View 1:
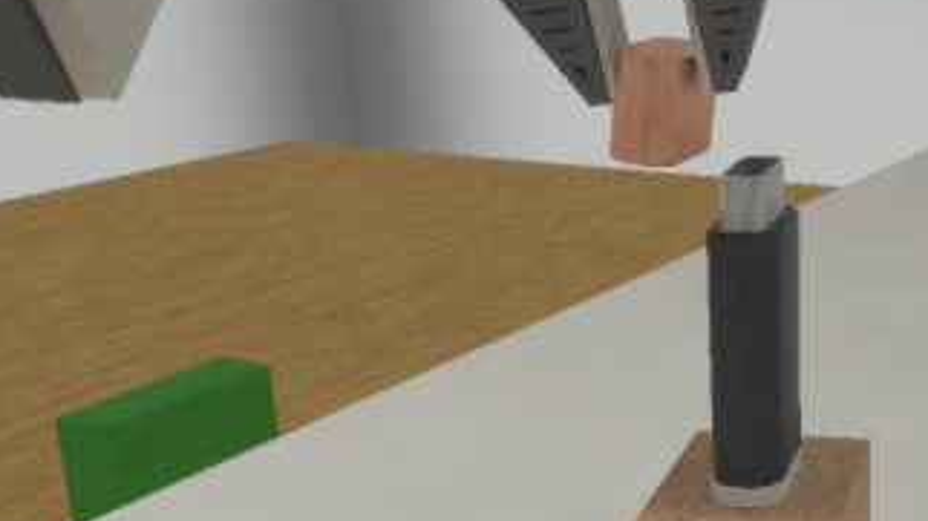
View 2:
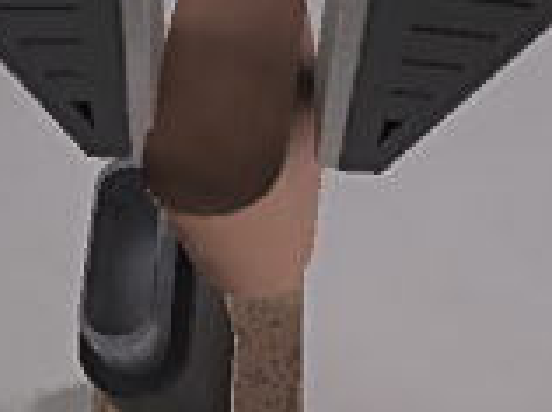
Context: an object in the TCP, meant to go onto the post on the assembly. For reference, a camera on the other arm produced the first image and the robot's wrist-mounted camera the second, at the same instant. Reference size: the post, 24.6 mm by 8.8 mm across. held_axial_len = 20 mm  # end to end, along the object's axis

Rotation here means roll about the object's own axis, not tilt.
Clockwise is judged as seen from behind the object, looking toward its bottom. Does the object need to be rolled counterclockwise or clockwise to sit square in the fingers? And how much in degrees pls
counterclockwise, 5°

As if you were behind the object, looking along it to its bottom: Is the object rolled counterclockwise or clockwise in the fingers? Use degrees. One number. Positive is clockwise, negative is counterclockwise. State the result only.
5

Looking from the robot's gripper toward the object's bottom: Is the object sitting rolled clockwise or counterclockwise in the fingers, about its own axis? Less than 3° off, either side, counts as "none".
clockwise

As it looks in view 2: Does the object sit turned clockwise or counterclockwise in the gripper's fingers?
clockwise
